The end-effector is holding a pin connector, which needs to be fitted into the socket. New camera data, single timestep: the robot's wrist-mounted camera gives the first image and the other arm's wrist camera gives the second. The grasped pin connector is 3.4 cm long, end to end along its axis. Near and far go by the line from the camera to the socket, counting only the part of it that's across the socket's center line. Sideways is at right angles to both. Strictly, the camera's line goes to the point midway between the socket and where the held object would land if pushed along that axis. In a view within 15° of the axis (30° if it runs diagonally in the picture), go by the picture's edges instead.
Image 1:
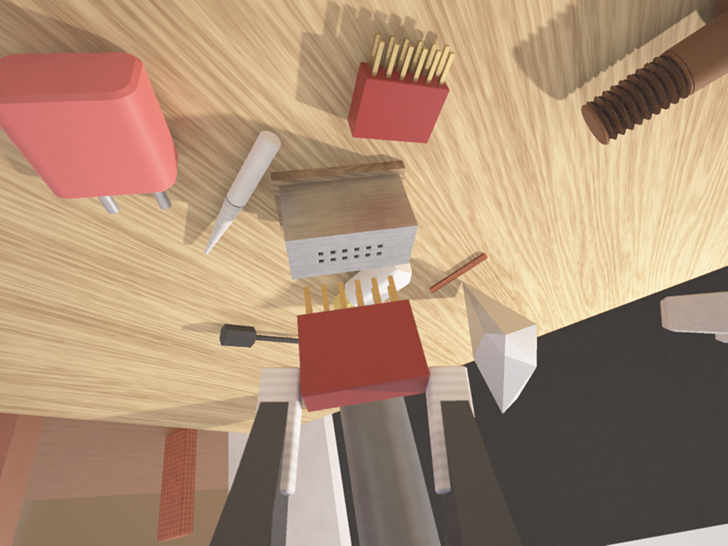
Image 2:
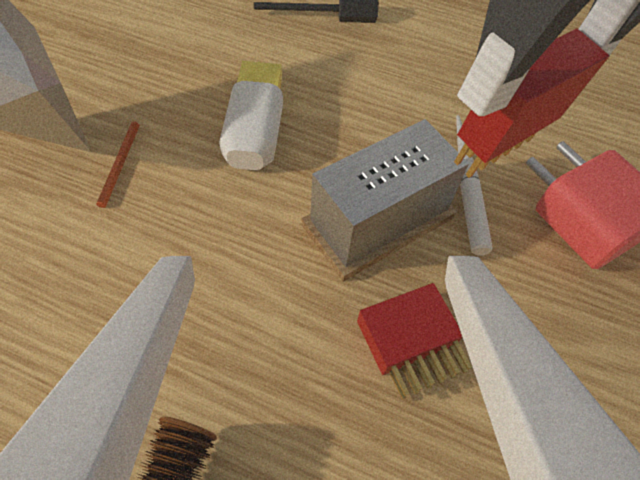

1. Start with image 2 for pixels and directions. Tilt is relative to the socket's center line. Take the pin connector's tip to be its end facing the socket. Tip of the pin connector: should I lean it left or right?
Right.
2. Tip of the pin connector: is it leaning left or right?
Left.
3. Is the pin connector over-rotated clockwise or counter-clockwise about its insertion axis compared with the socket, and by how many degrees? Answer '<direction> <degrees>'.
counter-clockwise 3.2
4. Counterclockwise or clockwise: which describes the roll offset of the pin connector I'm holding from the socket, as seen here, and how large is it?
Counterclockwise, 3.2°.
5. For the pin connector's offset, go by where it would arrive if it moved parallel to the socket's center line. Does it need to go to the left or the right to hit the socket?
left
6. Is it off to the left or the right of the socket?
right
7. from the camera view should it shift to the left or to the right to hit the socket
to the left
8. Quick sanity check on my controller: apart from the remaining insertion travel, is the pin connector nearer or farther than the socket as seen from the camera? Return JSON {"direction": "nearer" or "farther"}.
{"direction": "nearer"}
